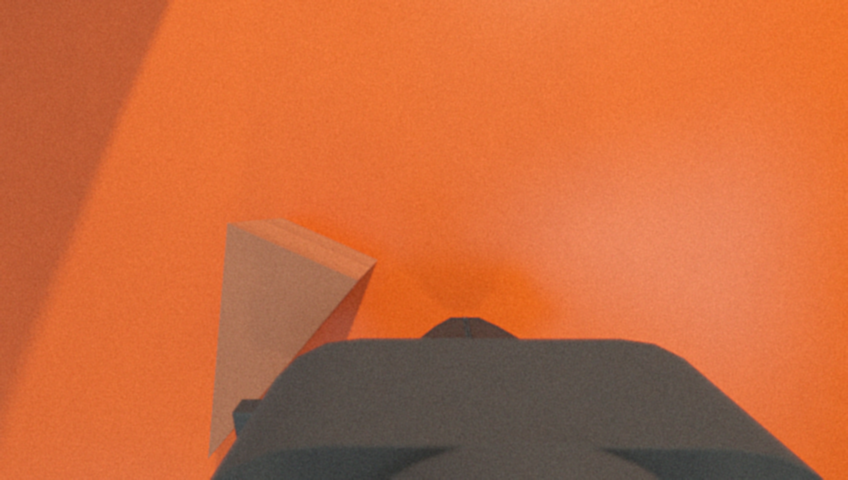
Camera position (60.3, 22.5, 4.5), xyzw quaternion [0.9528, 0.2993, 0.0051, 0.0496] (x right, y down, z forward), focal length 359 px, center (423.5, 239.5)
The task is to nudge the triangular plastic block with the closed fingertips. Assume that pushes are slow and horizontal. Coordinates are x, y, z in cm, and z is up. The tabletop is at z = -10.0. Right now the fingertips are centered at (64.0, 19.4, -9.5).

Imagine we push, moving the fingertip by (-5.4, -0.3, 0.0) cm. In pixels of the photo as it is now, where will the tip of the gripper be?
(348, 252)

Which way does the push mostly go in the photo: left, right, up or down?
left

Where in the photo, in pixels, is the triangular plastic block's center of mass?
(289, 305)

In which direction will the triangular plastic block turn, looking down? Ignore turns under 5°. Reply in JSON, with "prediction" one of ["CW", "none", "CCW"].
{"prediction": "CCW"}
